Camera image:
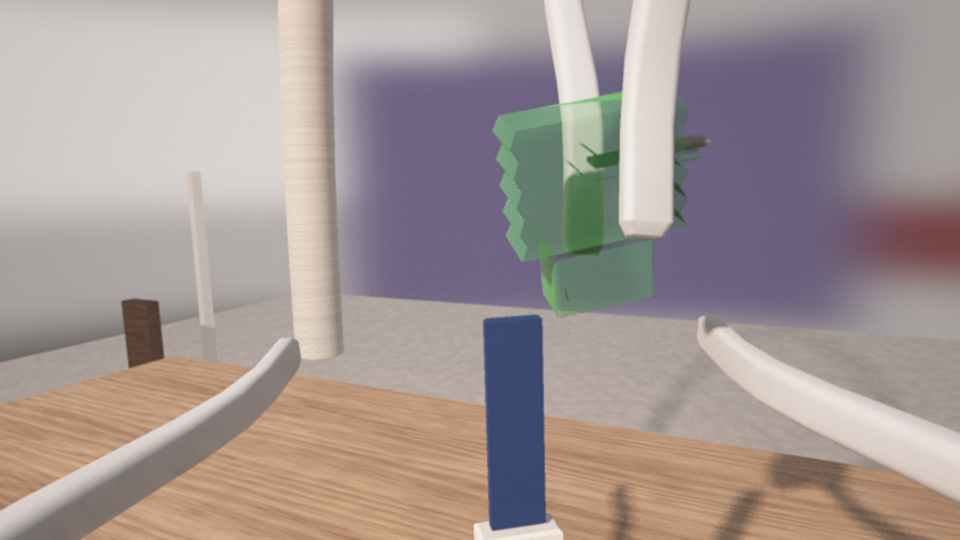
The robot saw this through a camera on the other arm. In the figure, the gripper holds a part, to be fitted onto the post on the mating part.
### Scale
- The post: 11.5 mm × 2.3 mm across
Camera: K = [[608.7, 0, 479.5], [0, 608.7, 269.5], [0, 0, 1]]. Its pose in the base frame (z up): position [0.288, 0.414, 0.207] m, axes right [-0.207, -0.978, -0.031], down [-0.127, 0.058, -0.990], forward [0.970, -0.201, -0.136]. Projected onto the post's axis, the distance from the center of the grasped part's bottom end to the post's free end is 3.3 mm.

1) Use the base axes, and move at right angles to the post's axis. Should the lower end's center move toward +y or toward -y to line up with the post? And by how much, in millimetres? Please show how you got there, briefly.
Move to the right ≈ -16.6 mm, along [-0.32, -0.95, 0.00]
Move away from the viewer ≈ -5.0 mm, along [0.95, -0.32, 0.00]
y: -16.6 × -0.95 + -5.0 × -0.32 = 17.4 mm
Answer: +y, 17.4 mm
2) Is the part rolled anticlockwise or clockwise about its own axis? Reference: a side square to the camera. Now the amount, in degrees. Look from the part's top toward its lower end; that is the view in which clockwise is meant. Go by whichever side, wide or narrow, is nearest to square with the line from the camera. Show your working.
Across its lower end, its midline runs from [550, 305] to [643, 284]
Square to the camera, that would run from [547, 296] to [647, 292]
So it's rolled about 20° anticlockwise
Answer: Anticlockwise, 20°
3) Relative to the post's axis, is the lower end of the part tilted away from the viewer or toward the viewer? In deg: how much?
Away, 21°
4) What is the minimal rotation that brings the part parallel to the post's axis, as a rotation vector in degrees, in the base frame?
[10, 19, 0]
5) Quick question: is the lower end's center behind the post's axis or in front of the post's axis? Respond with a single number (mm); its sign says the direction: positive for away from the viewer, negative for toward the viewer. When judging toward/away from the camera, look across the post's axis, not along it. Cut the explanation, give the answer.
5.0
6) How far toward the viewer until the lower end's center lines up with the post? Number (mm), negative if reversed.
5.0
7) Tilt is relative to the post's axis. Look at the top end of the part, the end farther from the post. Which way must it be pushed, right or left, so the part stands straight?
Right
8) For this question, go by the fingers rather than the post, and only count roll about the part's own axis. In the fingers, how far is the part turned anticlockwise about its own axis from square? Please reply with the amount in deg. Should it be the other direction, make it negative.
-5
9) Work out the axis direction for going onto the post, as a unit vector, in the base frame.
[0.00, 0.00, -1.00]
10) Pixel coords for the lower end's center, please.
[597, 294]
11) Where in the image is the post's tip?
[512, 316]
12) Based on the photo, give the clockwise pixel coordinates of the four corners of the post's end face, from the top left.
[486, 318], [537, 314], [538, 315], [487, 319]
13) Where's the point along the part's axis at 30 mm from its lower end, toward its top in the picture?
[590, 150]
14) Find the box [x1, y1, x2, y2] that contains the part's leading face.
[542, 272, 654, 319]
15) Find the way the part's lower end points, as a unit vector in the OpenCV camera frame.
[0.13, 0.87, 0.48]
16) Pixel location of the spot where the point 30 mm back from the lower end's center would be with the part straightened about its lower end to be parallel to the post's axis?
[596, 141]
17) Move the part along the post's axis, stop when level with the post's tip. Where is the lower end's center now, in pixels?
[597, 311]
